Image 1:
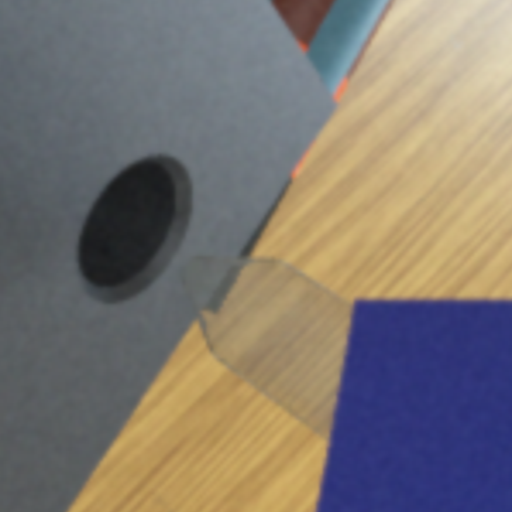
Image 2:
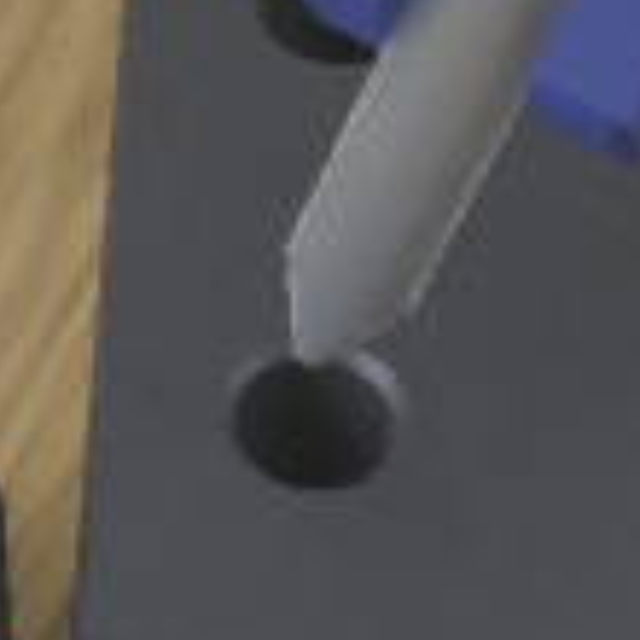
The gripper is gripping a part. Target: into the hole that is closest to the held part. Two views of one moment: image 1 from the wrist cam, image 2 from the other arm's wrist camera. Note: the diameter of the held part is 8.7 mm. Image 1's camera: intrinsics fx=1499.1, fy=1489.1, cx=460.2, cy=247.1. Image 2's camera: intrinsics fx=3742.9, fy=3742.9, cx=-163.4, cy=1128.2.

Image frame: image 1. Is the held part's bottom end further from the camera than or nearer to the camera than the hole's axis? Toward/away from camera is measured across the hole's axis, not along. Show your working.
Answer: Image 1: leading end at (192,269), hole at (137,229)
Image 2: leading end at (310,355), hole at (315,414)
Let g be the gap along the axis, d the offset away from image 1's camera, and s the offset downward in image 1
s ≈ 0.7 mm
In image 1 it looks 5.0 mm out along the axis: 0.81 g + 0.58 d = 5.0
In image 2 it looks -1.2 mm across the axis (right is positive): -0.96 d - 0.3 s = -1.2
Solving: g = 5.4 mm, d = 1.0 mm
=> further
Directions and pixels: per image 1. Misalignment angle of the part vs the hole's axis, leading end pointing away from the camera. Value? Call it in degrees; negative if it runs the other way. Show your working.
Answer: If it were straight, the part would be seen about 57° from end-on
It's seen about 45° from end-on
Its tail end leans 57 - 45 = 12° nearer to the camera, so its leading end points further from the camera
=> 12
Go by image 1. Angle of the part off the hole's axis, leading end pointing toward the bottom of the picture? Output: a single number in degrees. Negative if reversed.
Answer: -5
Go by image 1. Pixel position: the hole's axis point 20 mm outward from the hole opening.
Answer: (343,338)
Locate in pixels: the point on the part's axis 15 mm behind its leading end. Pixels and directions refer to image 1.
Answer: (318,356)
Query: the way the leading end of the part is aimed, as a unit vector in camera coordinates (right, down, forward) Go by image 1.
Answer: [-0.69, -0.40, 0.60]
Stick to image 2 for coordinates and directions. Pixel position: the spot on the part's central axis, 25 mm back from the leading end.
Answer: (455,69)
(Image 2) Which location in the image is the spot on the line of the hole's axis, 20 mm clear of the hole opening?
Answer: (362,216)
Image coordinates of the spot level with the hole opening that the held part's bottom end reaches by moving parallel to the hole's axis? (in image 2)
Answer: (298,405)
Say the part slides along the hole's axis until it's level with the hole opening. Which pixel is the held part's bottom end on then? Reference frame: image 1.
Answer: (139,241)
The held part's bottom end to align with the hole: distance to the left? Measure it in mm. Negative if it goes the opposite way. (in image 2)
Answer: -1.2
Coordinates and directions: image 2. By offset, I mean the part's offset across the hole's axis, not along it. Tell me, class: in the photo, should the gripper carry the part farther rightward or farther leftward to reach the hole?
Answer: It should carry it farther rightward.
